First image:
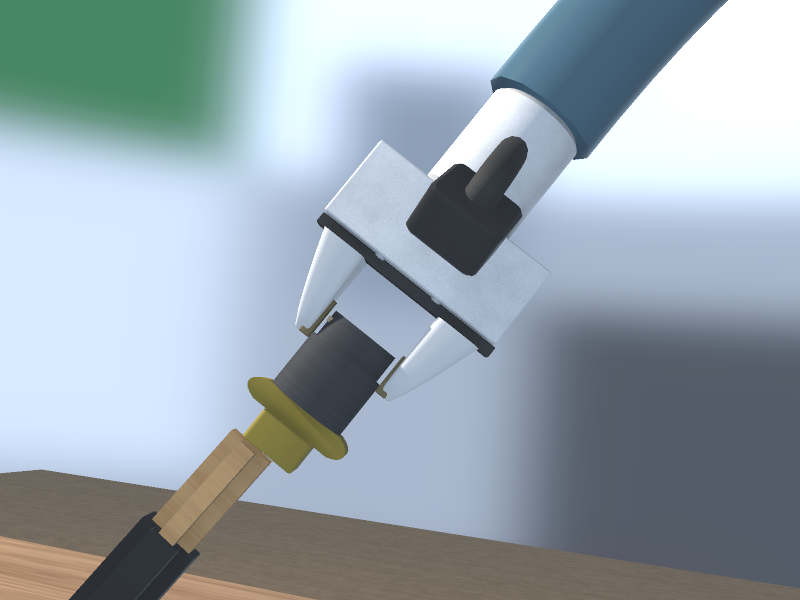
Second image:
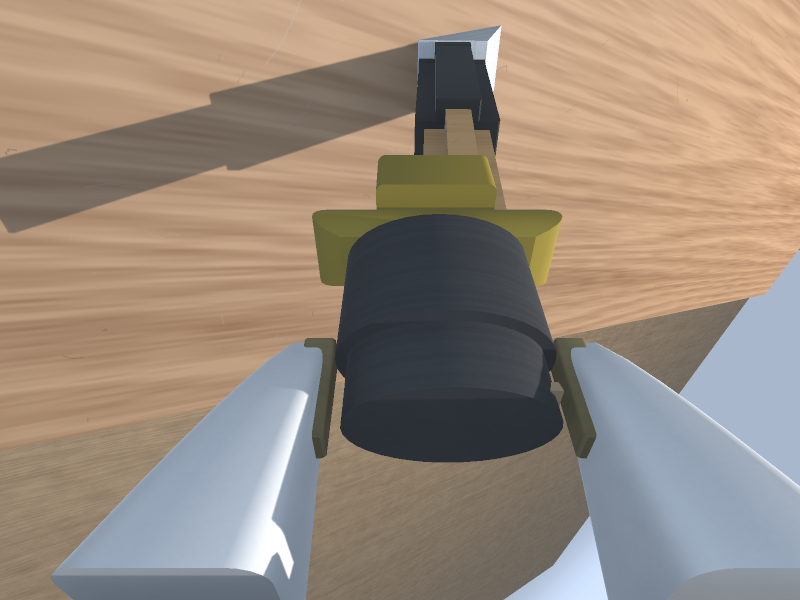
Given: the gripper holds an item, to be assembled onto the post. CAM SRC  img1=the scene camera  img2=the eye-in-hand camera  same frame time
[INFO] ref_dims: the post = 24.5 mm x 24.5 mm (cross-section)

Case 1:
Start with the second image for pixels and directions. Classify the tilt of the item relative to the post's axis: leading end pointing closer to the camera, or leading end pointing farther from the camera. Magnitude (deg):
1° closer
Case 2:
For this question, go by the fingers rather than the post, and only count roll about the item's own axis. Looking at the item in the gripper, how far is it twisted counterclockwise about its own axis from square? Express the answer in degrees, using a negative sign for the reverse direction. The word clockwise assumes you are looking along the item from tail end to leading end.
0
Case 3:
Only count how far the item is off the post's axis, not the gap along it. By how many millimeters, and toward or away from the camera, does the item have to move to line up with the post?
9.8 mm away from the camera.
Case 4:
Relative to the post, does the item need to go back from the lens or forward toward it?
Back from the lens, 9.8 mm.
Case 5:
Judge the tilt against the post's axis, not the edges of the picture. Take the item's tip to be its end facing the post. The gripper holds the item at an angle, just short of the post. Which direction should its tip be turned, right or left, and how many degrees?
Right, 3 degrees
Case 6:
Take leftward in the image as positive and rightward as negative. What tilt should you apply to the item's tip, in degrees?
-3°
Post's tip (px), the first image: [252, 445]
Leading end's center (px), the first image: [270, 452]
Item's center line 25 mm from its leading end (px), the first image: [303, 411]
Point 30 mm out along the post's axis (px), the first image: [293, 399]
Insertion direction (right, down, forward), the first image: [-0.66, 0.75, -0.05]
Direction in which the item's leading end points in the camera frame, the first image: [-0.63, 0.78, -0.06]
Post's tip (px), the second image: [462, 221]
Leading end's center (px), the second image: [431, 203]
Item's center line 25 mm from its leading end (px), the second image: [435, 257]
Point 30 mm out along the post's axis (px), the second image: [467, 285]
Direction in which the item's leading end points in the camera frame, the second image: [0.00, -0.66, 0.75]
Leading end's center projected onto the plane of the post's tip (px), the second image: [431, 193]
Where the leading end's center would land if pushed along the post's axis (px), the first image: [263, 460]
